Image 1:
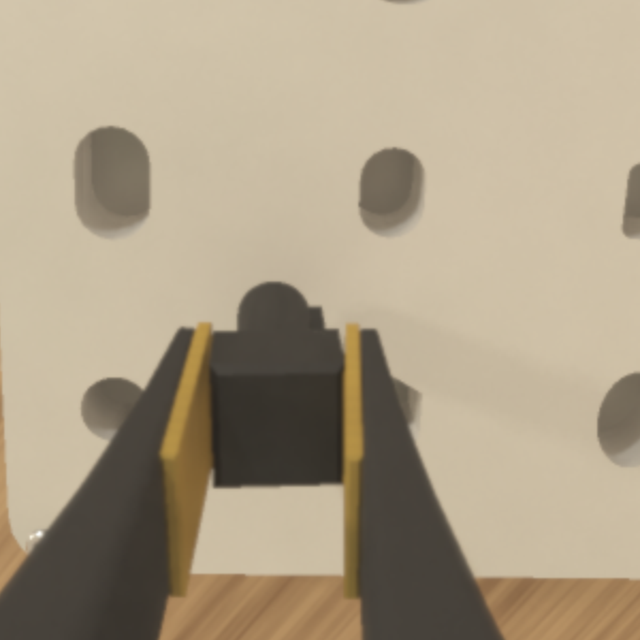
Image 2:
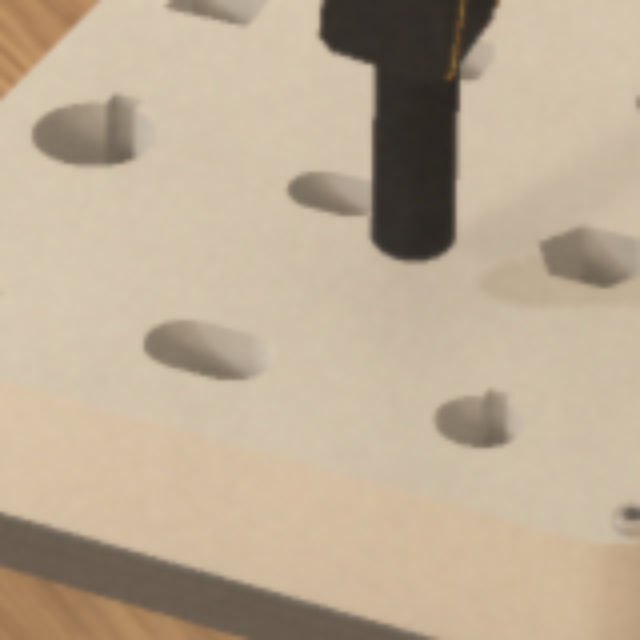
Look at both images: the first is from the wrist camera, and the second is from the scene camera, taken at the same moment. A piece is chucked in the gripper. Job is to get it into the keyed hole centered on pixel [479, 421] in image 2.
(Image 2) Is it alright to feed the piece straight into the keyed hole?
Not yet. Turn the piece 2 degrees clockwise, as seen from its rear end. Move the piece 9.2 mm right and 29.8 mm closer to the camera. Then push it straight in.
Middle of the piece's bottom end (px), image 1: (273, 314)
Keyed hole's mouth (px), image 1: (115, 409)
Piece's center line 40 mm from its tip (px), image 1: (278, 416)
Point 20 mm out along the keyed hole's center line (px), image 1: (96, 464)
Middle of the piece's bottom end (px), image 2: (412, 243)
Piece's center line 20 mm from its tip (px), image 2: (416, 108)
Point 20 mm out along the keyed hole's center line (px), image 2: (484, 284)
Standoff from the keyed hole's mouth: 6.8 mm
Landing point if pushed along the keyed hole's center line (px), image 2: (411, 287)
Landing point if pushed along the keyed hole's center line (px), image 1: (273, 301)
